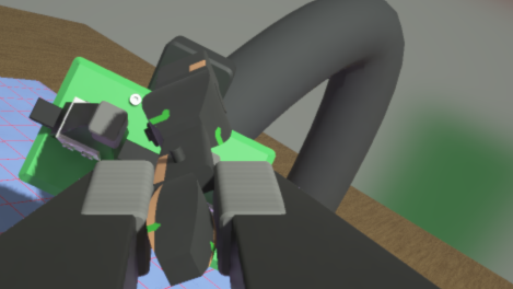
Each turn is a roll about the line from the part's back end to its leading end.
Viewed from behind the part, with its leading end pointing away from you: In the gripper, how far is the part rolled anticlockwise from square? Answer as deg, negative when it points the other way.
22
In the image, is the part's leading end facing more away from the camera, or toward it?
Away
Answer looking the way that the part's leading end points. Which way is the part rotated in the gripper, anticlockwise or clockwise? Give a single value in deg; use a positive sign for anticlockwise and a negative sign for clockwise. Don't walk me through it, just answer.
22
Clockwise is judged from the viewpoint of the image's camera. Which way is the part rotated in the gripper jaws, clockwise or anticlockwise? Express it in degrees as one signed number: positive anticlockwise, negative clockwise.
22
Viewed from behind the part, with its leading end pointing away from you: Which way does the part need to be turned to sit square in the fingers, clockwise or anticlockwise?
Clockwise
